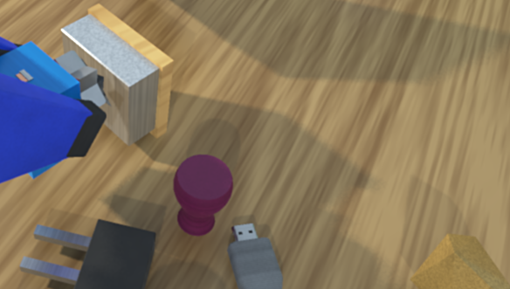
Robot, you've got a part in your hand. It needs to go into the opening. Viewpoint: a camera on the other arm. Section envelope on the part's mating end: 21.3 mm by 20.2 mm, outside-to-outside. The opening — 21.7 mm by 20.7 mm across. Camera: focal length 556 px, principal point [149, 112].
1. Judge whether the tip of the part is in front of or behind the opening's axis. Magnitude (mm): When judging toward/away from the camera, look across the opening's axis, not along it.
14 mm in front

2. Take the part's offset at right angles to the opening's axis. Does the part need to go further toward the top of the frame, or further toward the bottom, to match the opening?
Further toward the bottom

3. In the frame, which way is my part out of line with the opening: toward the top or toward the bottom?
top

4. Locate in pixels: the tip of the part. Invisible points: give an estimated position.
[87, 78]

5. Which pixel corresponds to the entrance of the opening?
[93, 84]

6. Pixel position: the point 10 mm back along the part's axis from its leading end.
[63, 91]

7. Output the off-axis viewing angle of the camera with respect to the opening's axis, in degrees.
66

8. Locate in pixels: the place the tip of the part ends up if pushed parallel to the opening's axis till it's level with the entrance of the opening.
[103, 68]

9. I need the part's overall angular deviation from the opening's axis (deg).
1
